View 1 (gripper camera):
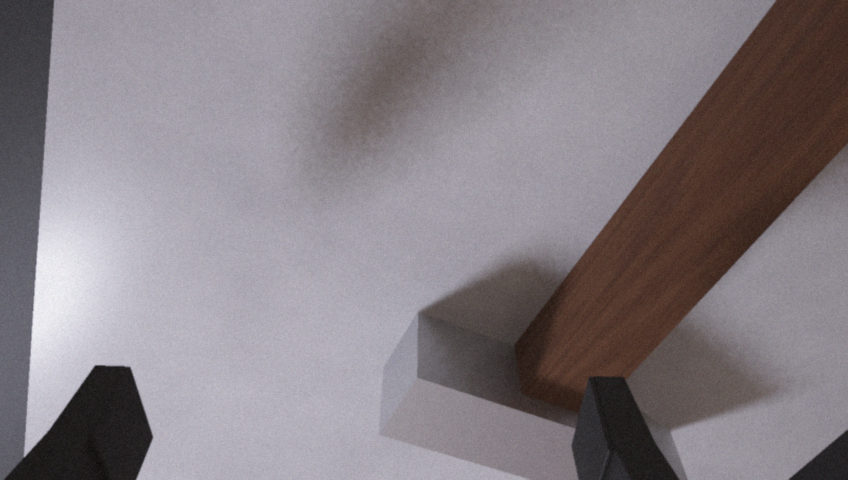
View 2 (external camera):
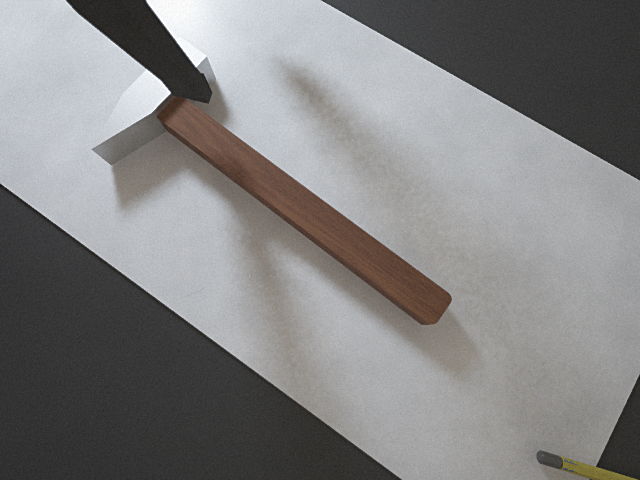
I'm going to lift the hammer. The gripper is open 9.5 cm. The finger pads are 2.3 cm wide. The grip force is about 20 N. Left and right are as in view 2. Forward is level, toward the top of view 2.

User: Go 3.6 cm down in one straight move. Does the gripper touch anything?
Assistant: Yes
